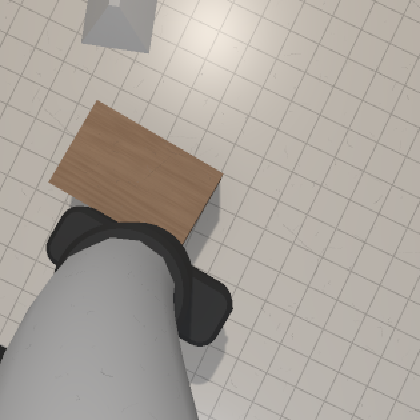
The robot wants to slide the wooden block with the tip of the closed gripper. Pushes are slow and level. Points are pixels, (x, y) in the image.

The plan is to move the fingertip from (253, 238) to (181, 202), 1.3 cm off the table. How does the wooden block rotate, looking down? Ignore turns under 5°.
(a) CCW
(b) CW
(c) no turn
c
